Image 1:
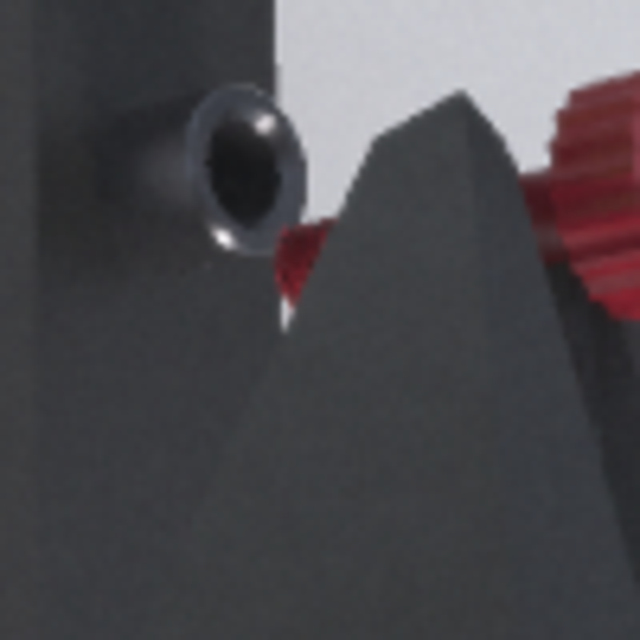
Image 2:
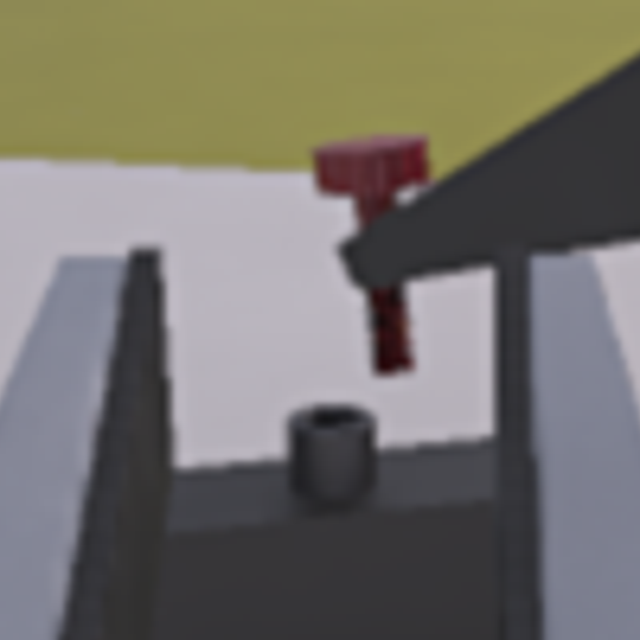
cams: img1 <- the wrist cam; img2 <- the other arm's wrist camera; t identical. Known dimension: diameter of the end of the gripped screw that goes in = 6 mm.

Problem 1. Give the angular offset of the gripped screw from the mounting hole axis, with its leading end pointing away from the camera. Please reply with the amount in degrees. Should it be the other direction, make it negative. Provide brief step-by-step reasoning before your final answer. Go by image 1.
Leading end at (299, 271)
20 mm back along its center line: (566, 211)
If it were straight, that would be at (542, 221)
The difference has a component of 28.4 px away from the camera
At about 10.31 px/mm, that's 28.4 / 10.31 = 2.8 mm
Its back end leans asin(2.8 / 20) = 8° that way, so its leading end points toward the camera
Final answer: -8

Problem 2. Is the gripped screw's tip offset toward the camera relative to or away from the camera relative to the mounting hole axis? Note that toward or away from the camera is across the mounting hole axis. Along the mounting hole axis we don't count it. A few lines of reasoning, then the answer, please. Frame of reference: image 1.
Image 1: leading end at (299, 271), mounting hole at (252, 168)
Image 2: leading end at (393, 372), mounting hole at (330, 416)
Let g be the gap along the axis, d the offset away from image 1's camera, and s the offset downward in image 1
s ≈ 7.1 mm
In image 1 it looks 1.4 mm out along the axis: 0.73 g + 0.69 d - 0.02 s = 1.4
In image 2 it looks 5.3 mm out along the axis: 0.95 g + 0.29 d + 0.15 s = 5.3
Solving: g = 5.6 mm, d = -3.7 mm
Final answer: toward
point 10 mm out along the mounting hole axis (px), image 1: (363, 142)
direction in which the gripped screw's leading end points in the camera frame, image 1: [-0.83, 0.18, 0.53]
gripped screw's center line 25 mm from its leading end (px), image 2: (372, 173)
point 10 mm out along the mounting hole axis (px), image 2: (327, 340)
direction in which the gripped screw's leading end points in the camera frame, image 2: [0.10, 0.98, 0.16]
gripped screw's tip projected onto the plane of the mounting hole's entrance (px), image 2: (394, 414)
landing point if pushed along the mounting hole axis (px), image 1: (236, 283)

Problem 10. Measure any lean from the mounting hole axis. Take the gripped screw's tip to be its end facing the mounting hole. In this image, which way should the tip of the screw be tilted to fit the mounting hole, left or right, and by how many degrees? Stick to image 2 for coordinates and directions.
Left, 4 degrees

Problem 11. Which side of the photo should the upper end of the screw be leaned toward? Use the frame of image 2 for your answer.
The right.

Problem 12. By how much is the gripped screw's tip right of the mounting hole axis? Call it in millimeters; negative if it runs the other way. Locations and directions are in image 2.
8.0

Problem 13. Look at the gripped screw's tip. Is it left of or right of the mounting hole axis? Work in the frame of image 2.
right
